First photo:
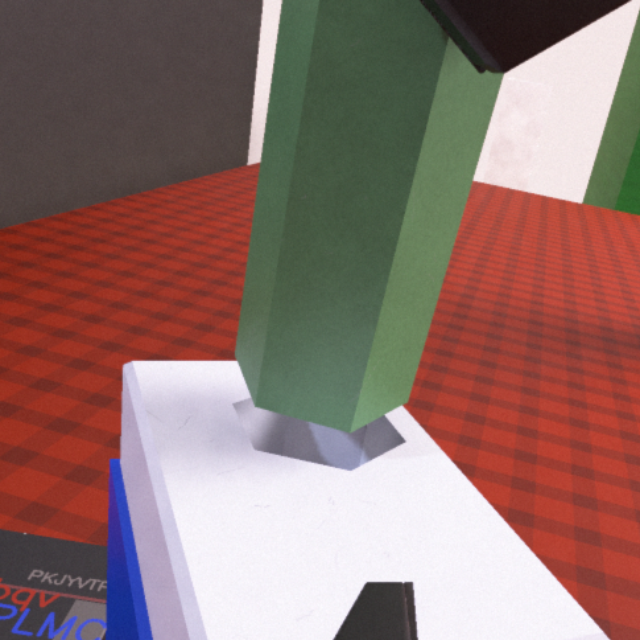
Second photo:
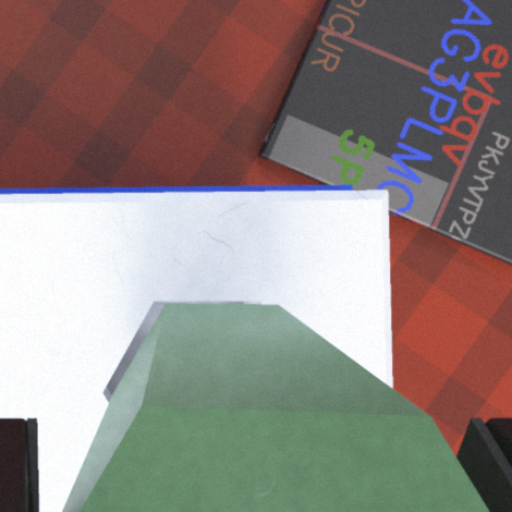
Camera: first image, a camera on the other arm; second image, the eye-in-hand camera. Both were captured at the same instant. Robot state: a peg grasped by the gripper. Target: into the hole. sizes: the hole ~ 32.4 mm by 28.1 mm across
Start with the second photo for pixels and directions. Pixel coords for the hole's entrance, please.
[208, 392]
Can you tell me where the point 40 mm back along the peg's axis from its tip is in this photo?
[241, 476]
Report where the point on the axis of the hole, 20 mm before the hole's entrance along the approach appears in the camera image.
[232, 422]
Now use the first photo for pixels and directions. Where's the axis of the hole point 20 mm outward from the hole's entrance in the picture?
[335, 319]
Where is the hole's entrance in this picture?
[318, 422]
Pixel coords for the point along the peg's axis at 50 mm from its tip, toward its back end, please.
[384, 78]
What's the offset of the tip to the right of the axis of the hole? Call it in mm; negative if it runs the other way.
-0.9
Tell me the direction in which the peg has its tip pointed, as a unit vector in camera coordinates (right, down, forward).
[-0.21, 0.82, 0.53]
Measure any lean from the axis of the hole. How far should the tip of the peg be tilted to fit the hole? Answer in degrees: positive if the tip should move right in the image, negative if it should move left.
+3°
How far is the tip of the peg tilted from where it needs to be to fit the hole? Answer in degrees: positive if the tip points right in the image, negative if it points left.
-3°
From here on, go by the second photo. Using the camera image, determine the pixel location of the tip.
[222, 399]
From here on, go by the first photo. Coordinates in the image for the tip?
[320, 378]
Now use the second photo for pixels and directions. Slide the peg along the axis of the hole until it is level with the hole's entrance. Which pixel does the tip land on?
[212, 388]
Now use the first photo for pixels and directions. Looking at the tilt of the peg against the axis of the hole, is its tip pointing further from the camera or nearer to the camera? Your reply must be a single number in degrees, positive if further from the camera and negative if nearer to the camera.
+7
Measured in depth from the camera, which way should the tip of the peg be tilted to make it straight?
Toward the camera
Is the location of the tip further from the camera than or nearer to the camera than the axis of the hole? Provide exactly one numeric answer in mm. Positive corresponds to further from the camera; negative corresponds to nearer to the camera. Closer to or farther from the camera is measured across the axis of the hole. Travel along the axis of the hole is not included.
+0.4
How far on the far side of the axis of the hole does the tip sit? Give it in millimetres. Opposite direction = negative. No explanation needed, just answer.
+0.4
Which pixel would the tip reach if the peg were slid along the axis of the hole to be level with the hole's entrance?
[314, 420]
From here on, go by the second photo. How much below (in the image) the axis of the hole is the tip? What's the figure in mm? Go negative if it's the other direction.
-0.7
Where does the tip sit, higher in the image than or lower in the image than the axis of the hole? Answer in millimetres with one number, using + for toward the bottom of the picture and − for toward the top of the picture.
-0.7
